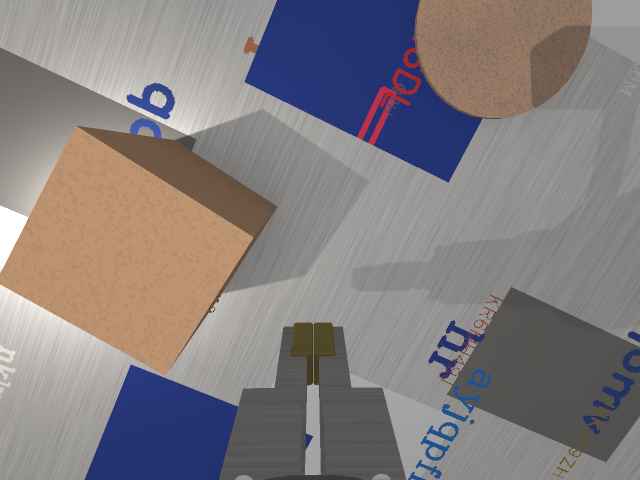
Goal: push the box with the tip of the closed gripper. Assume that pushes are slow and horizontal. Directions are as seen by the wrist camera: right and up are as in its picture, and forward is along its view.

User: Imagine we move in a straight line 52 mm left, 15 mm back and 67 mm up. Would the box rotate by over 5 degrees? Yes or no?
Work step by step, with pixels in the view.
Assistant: The push goes from (313, 336) to (197, 196).
In the view, it goes mostly up.
The center of mass is at (170, 235). Projected to the push's height, it's at (156, 242).
The push's line passes right of the center of mass.
Pushing up, right of the center of mass, turns it counterclockwise.
Answer: Yes

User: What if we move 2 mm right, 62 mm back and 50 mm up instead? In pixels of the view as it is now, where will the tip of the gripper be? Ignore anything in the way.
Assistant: (317, 230)

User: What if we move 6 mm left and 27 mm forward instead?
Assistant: (303, 324)

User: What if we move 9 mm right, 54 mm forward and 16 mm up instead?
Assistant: (329, 288)

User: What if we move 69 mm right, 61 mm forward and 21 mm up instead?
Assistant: (421, 281)
